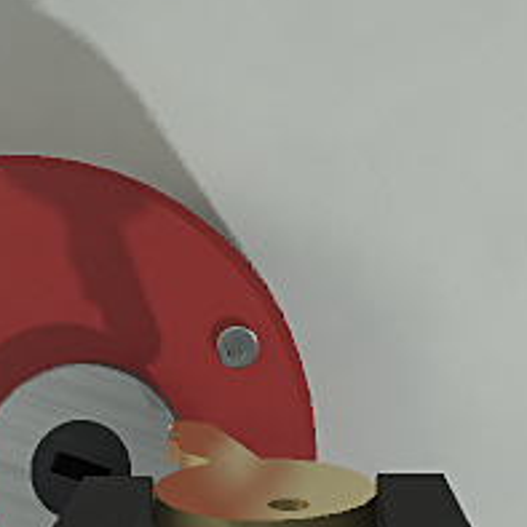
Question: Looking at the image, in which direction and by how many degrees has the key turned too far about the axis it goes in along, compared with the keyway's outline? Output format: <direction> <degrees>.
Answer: counterclockwise 19.1

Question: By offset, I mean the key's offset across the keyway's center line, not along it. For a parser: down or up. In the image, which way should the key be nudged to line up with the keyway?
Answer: down

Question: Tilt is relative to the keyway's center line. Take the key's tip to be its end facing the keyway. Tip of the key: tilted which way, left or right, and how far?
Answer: 19.7° to the left

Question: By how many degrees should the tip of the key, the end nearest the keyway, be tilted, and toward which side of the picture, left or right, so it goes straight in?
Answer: 19.7° to the right

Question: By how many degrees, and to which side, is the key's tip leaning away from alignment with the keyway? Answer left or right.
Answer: 19.7 degrees, left

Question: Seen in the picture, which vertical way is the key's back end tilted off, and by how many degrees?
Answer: Down, 3.8°

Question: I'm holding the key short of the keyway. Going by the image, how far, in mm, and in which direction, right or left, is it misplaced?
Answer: 13.5 mm, right
